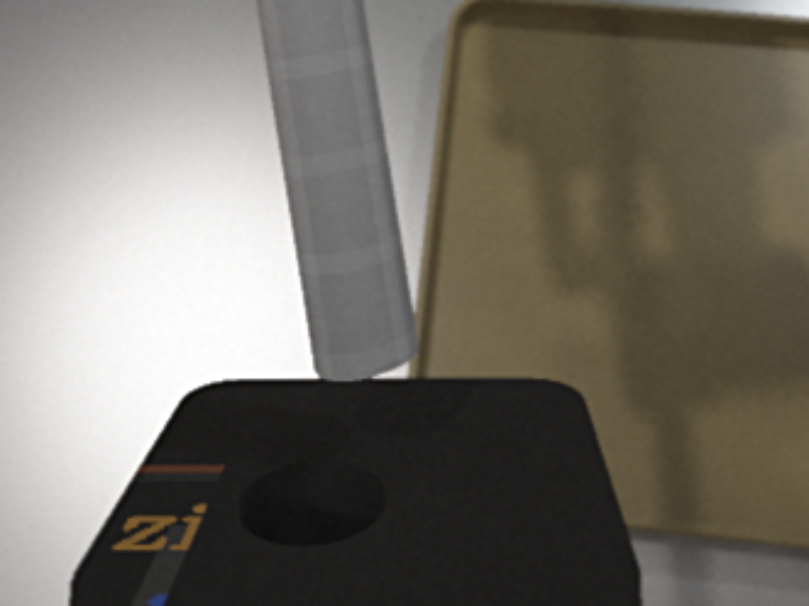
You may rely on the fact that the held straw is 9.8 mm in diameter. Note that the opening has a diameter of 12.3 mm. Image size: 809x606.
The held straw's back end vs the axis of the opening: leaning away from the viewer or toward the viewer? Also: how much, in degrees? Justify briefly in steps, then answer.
If it were straight, the held straw would be seen about 68° from end-on
It's seen about 70° from end-on
Its back end leans 70 - 68 = 2° away from the viewer, so its leading end points toward the viewer
Final answer: 2 degrees away
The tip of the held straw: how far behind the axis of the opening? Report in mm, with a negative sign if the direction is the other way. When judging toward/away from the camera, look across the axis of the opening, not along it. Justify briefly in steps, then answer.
Leading end at (366, 356), opening at (313, 500)
Gap along the axis ≈ 8.2 mm
Pushed straight in, it lands at (366, 448)
Its miss has a component of 48.7 px away from the viewer
Scale that way ≈ 6.24 px/mm
Offset = 48.7 / 6.24 = 7.8 mm
Final answer: +7.8
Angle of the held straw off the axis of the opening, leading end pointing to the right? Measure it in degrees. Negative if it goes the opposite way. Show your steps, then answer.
Leading end at (366, 356)
30 mm back along its center line: (315, 32)
If it were straight, that would be at (367, 28)
The difference has a component of 52.2 px to the left
At about 10.82 px/mm, that's 52.2 / 10.82 = 4.8 mm
Its back end leans asin(4.8 / 30) = 9° that way, so its leading end points to the right
Final answer: +9
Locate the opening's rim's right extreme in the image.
(387, 495)
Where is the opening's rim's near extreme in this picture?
(310, 546)
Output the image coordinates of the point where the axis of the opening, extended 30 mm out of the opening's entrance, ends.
(315, 133)
